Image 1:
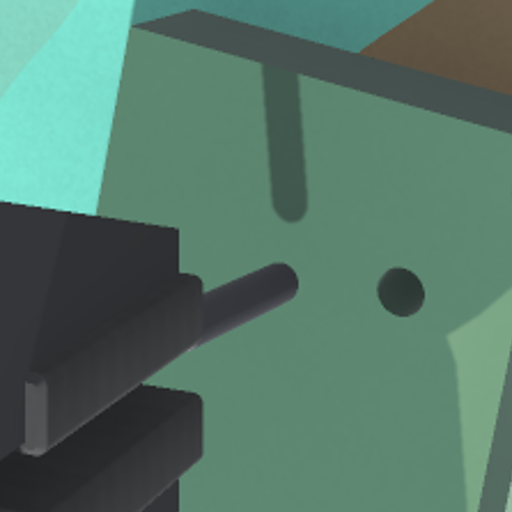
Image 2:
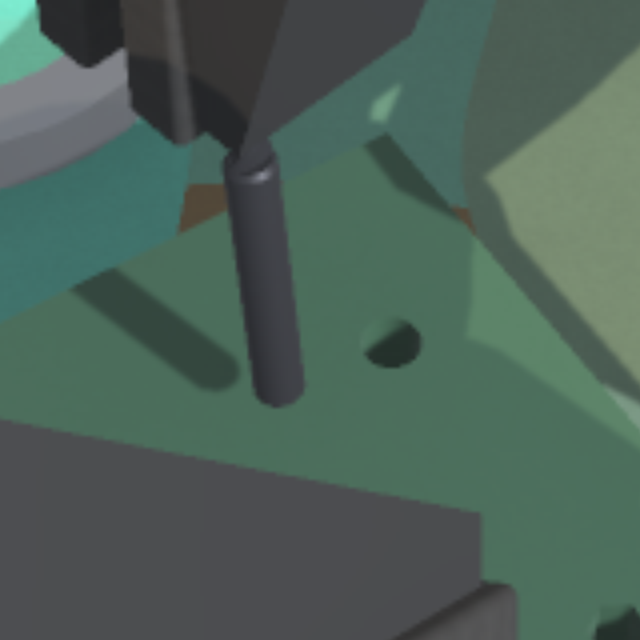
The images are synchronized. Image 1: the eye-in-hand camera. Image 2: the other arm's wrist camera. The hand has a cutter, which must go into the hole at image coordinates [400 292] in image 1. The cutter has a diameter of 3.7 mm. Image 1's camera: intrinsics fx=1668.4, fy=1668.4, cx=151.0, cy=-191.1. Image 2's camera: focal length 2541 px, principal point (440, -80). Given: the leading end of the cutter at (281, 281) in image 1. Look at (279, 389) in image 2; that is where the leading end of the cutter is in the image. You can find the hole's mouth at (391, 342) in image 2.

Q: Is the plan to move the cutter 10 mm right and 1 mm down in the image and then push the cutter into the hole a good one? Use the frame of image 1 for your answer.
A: Not yet. Tilt the cutter's back end 5.2° down in the image, pivoting on its leading end. Then make that move, and push it straight in.
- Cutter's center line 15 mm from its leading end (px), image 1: (218, 311)
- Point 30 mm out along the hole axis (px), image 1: (285, 395)
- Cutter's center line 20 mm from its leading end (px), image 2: (254, 194)
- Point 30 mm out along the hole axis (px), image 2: (394, 68)
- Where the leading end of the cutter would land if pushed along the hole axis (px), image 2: (281, 420)
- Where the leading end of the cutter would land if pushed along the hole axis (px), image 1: (295, 271)
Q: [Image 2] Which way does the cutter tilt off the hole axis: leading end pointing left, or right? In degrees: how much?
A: Right, 3.4°
